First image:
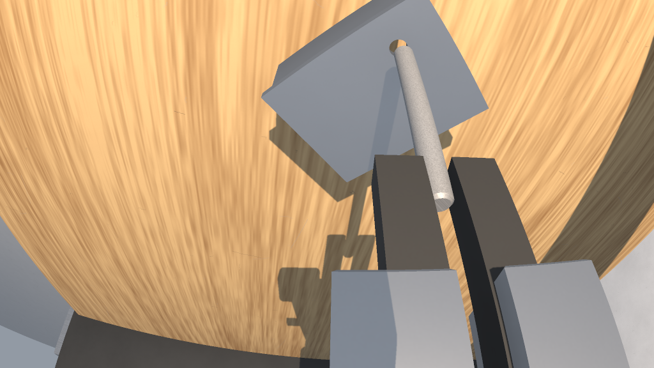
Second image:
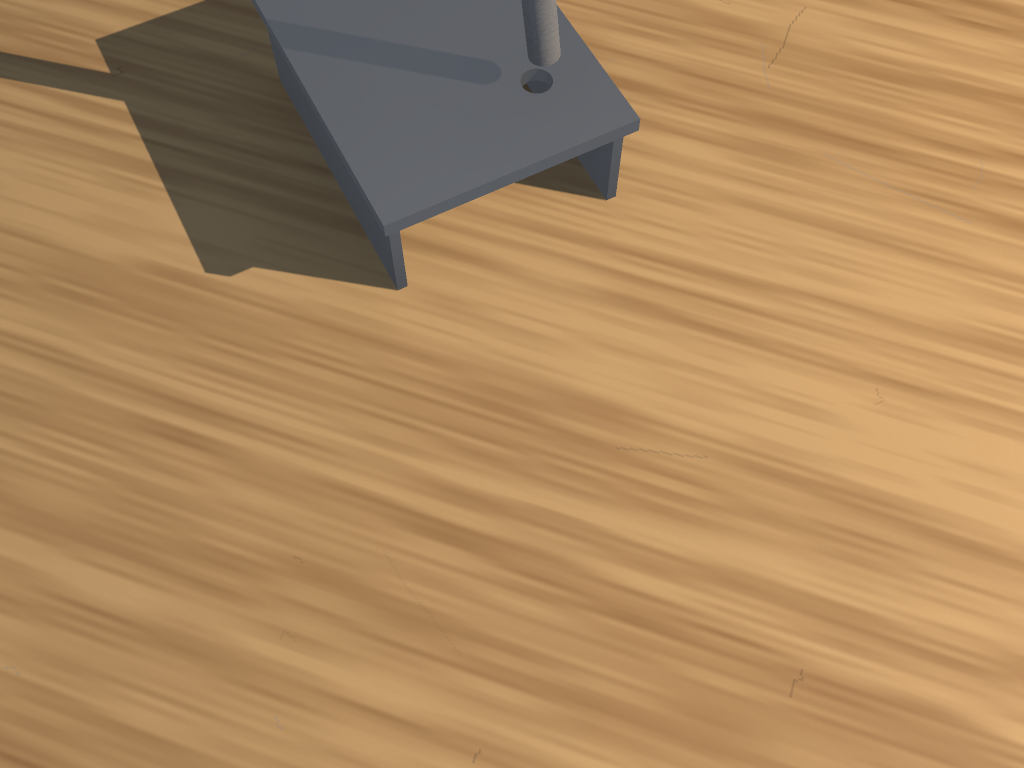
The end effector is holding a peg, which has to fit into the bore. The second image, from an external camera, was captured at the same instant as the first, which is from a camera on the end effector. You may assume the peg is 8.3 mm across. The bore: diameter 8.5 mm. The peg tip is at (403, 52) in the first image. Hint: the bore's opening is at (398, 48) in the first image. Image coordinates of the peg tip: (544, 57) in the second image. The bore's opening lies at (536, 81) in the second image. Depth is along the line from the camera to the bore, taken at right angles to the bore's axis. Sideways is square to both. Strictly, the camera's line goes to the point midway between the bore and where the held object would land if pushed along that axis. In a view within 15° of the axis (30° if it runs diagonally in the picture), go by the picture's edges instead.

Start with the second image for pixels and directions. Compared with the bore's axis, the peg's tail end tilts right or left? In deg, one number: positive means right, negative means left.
-6
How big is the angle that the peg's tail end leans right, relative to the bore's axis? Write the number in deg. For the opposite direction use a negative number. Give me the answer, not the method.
-6
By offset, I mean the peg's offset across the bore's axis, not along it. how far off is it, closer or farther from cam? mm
closer, 0.7 mm
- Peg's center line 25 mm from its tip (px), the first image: (412, 86)
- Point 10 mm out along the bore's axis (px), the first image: (402, 57)
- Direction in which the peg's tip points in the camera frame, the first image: [0.03, -0.77, 0.63]
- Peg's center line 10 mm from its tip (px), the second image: (541, 27)
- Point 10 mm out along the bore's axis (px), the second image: (537, 53)
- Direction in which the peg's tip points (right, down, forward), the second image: [0.10, 0.48, 0.87]
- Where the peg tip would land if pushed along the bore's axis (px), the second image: (543, 83)
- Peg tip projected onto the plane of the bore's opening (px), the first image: (399, 44)
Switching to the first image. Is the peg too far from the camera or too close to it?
Too close to the camera, by 1.5 mm.
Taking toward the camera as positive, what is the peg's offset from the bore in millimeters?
1.5 mm
